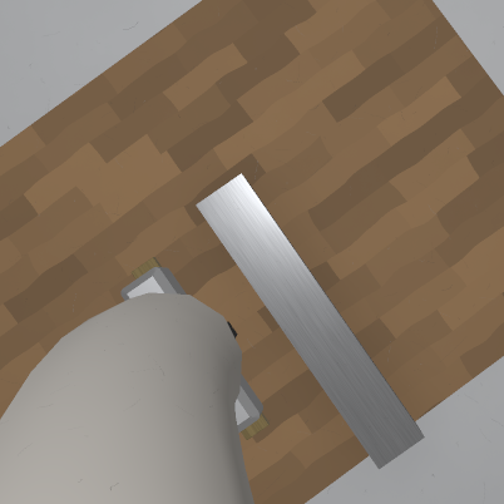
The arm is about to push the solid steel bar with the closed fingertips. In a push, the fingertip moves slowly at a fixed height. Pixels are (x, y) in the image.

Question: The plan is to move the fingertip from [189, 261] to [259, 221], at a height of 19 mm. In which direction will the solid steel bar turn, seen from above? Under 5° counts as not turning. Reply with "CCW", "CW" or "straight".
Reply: CW
